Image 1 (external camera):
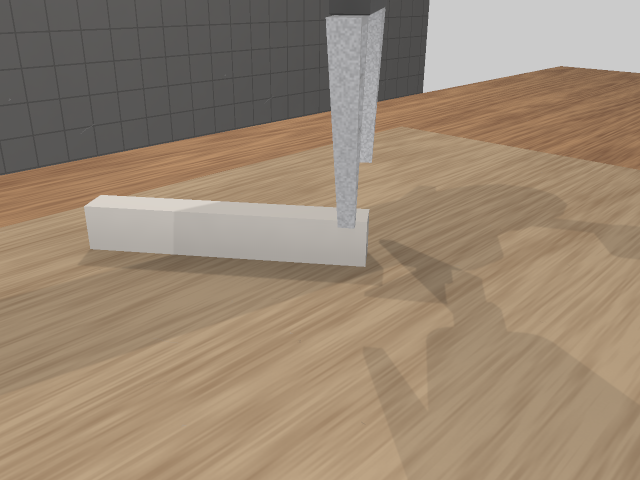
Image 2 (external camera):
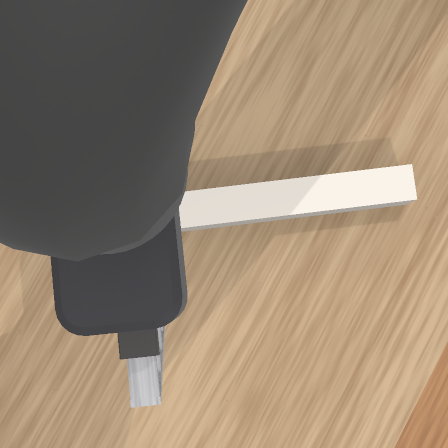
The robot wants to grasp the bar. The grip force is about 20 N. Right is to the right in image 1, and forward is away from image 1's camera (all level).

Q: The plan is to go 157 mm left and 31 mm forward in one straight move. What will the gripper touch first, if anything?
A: Nothing
